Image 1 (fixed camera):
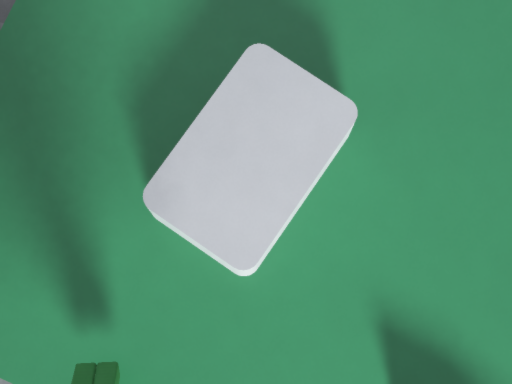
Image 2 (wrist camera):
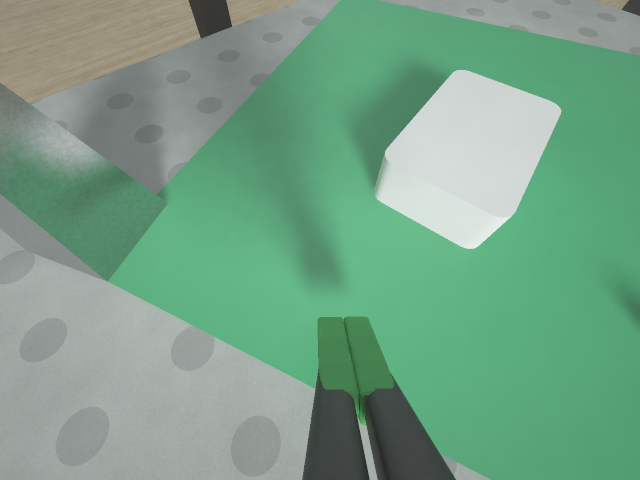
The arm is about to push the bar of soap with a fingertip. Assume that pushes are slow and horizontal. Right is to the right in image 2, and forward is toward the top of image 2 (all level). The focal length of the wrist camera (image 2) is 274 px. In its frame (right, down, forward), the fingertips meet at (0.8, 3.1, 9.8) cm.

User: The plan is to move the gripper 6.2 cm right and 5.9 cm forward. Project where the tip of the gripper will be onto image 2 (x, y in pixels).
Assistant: (470, 197)

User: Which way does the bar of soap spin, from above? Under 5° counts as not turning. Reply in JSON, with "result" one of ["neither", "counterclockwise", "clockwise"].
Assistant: {"result": "counterclockwise"}

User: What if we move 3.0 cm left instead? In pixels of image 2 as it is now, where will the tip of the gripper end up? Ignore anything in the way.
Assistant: (258, 327)
